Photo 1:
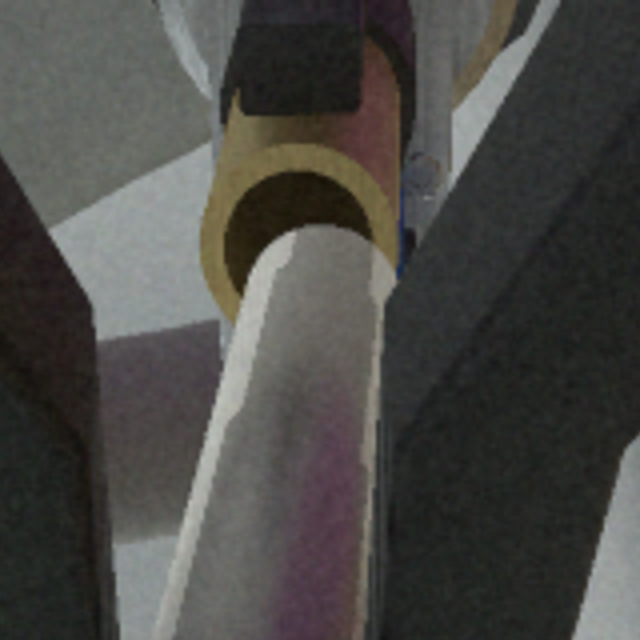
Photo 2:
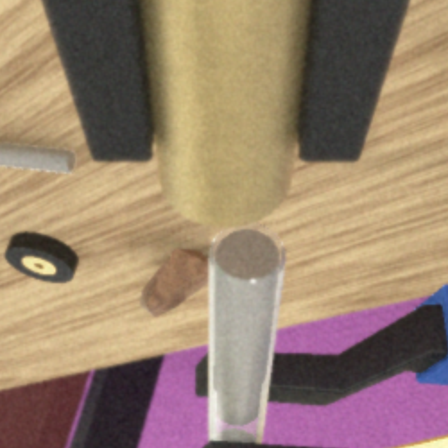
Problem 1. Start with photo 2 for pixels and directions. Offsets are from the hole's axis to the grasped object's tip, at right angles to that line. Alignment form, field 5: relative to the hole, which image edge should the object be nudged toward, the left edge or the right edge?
Left edge
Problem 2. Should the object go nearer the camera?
Yes
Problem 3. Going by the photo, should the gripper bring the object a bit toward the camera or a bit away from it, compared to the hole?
A bit toward the camera, 3 mm.
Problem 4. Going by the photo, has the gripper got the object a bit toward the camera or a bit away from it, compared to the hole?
A bit away from the camera, 3 mm.
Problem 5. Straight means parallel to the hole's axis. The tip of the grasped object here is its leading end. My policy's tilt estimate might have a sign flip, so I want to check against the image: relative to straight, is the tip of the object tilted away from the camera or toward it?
The tip is tilted away from the camera.
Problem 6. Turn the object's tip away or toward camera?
toward
